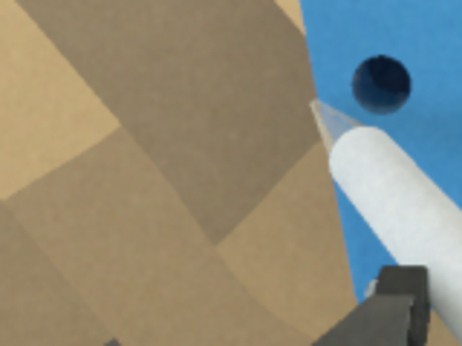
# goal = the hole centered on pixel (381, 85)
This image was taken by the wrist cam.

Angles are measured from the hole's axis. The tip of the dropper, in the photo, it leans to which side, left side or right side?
left
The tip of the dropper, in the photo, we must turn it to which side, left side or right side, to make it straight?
right
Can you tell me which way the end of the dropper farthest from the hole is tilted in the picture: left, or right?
Right
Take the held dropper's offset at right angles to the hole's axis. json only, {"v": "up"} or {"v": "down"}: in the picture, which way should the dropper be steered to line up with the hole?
{"v": "up"}
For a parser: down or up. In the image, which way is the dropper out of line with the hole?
down
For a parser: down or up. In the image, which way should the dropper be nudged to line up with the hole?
up
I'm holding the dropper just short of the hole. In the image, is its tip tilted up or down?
Up
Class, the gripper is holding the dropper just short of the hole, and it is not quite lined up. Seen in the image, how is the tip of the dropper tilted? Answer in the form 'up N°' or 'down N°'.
up 9°
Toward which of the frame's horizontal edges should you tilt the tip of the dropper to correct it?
Toward the bottom edge
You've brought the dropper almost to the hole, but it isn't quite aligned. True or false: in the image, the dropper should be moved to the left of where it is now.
False
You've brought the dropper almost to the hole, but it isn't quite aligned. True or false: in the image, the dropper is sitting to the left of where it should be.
True
